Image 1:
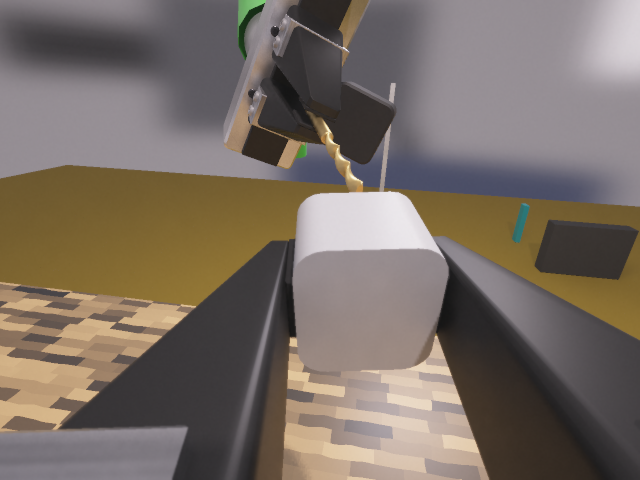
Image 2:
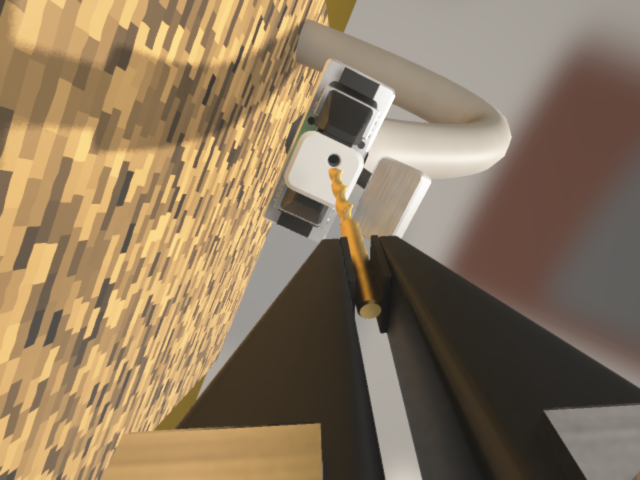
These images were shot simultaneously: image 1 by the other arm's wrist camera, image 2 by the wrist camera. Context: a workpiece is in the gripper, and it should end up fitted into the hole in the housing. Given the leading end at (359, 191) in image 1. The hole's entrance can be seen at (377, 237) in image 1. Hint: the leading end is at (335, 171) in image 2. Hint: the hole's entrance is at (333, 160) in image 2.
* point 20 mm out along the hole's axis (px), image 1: (365, 202)
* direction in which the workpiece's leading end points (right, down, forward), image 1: [0.24, 0.65, -0.72]
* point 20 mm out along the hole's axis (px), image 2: (334, 165)
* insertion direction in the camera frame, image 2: [0.02, -0.30, 0.95]
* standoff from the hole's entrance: 26 mm
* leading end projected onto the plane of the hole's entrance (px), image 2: (334, 164)
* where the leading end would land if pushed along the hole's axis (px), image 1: (371, 234)
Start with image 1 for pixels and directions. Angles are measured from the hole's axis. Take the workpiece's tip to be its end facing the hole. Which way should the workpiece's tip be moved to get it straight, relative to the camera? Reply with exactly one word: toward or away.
toward
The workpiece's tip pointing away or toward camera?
away
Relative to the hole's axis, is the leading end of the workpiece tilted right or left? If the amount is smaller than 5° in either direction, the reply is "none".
right
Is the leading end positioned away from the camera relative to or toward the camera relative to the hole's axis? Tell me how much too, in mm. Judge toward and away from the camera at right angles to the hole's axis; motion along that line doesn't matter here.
1 mm toward
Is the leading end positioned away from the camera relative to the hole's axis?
no
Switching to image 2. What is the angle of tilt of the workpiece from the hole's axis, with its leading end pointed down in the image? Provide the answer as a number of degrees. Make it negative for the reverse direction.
-16
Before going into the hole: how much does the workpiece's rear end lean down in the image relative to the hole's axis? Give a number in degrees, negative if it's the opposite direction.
16
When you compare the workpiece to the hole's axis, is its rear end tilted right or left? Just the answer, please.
right
